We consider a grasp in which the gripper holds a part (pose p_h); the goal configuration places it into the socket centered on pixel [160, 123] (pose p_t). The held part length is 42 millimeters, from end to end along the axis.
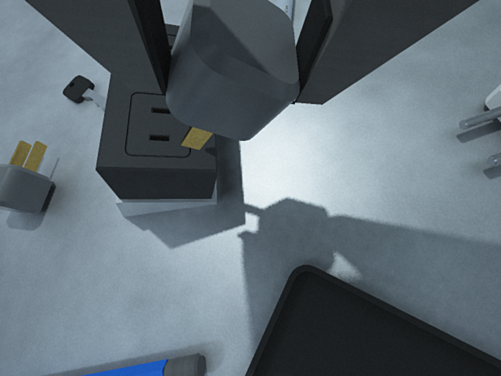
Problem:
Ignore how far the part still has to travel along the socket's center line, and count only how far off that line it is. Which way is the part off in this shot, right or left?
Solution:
It's off to the right.

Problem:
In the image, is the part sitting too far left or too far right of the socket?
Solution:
Right

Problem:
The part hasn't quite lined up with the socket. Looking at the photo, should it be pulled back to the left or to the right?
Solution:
It should be pulled back to the left.

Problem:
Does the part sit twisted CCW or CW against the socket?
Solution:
It sits twisted 3° CW.

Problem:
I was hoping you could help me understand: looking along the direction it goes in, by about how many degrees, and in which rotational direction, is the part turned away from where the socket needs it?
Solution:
3° clockwise

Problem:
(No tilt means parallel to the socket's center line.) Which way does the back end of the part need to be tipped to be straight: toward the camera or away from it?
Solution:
The back end needs to be tipped away from the camera.

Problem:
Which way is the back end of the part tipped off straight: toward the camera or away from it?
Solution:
The back end is tipped toward the camera.

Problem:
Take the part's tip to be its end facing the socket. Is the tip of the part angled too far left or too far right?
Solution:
Too far left

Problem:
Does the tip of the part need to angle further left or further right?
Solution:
Further right

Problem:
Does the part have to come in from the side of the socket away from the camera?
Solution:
No

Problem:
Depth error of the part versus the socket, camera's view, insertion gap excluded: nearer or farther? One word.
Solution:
nearer
